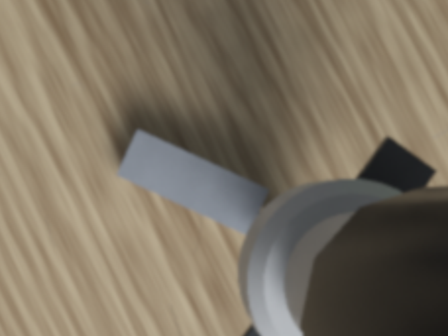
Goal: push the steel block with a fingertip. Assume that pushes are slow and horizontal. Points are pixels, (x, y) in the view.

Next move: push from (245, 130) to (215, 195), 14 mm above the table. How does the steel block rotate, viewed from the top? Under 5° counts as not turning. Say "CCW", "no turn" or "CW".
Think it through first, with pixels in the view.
In the view, it goes mostly down.
The center of mass is at (191, 182).
The push's line passes right of the center of mass.
Pushing down, right of the center of mass, turns it clockwise.
Answer: CW
